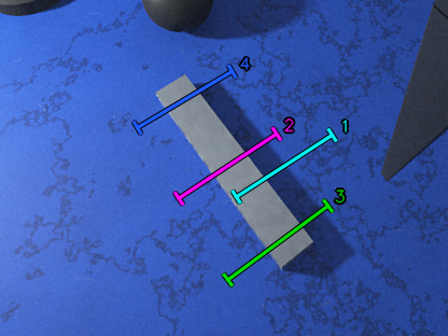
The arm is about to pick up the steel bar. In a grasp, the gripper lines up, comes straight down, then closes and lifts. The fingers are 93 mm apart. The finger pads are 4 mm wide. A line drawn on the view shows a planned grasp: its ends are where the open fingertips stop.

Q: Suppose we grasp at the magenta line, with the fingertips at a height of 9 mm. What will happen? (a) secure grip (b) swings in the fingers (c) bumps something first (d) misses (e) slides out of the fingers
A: a
